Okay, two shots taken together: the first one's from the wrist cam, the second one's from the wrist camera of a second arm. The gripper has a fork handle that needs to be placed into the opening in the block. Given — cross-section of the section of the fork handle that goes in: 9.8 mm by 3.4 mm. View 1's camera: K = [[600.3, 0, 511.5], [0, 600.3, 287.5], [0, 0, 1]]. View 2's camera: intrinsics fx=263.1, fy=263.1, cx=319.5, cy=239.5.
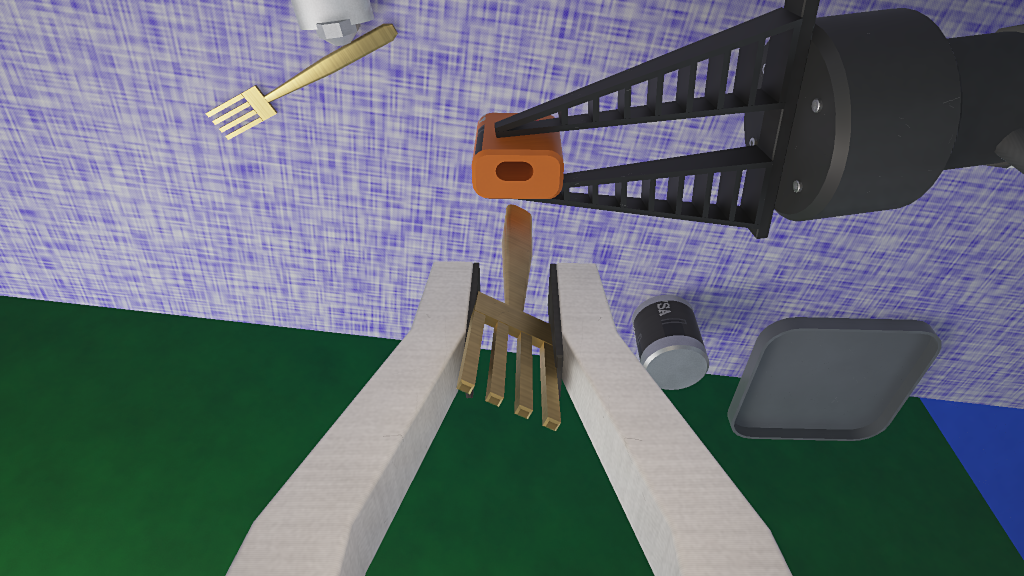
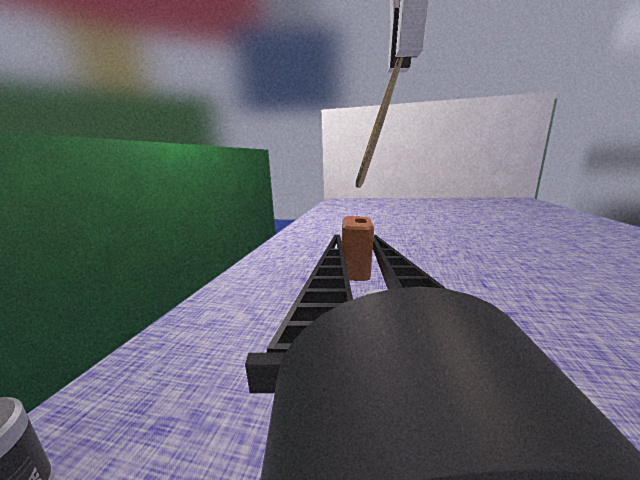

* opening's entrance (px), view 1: (514, 171)
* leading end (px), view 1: (519, 209)
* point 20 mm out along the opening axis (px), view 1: (514, 196)
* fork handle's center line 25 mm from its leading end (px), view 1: (518, 229)
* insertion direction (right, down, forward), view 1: [0.01, -0.61, 0.79]
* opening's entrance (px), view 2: (360, 220)
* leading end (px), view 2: (357, 187)
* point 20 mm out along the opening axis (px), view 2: (362, 192)
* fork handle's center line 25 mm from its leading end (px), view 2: (370, 150)
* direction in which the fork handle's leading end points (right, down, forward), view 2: [-0.28, 0.91, 0.29]
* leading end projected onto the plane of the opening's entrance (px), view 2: (356, 221)
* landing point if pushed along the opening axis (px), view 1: (519, 179)
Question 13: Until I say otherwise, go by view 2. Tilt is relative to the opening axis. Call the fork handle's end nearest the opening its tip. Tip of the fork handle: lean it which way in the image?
Right
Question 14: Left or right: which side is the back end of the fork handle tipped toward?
Right
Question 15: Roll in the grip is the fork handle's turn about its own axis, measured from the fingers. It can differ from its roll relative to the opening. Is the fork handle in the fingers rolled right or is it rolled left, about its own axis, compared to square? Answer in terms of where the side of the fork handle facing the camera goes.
left
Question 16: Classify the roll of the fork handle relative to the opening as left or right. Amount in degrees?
left, 25.4 deg
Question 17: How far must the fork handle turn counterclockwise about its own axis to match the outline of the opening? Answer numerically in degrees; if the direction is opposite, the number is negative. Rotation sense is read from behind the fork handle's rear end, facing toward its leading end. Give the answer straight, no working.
+25.4
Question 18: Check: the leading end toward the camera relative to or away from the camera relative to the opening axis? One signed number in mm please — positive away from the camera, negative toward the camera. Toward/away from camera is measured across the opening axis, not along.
-2.1
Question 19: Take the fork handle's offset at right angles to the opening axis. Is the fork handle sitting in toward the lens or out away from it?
in
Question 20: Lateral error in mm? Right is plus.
-3.3 mm
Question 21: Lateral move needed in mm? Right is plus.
3.3 mm
